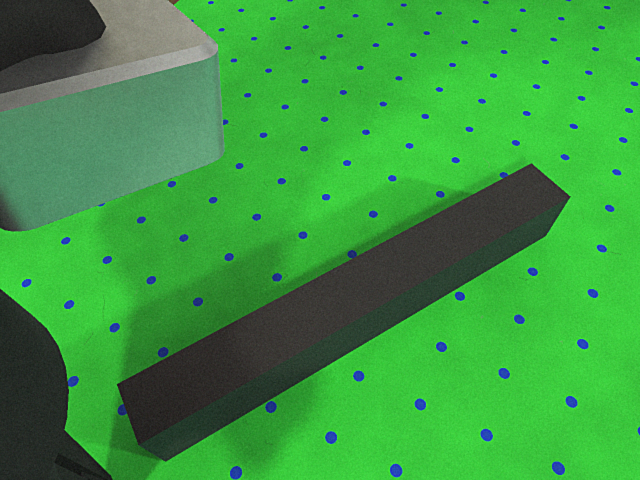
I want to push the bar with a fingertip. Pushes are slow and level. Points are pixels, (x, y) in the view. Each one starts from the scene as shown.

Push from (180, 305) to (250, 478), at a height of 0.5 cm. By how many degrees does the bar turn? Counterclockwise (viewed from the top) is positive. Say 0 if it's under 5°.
28

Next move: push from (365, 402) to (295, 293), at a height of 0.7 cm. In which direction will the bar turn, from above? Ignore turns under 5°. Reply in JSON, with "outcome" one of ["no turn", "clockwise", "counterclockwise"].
{"outcome": "clockwise"}

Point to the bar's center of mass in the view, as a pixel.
(366, 298)

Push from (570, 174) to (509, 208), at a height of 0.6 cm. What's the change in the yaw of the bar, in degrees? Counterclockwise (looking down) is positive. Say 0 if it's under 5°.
0

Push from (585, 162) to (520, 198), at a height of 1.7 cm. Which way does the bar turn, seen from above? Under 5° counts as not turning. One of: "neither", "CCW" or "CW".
neither

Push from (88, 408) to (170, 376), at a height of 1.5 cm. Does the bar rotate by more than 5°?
No.
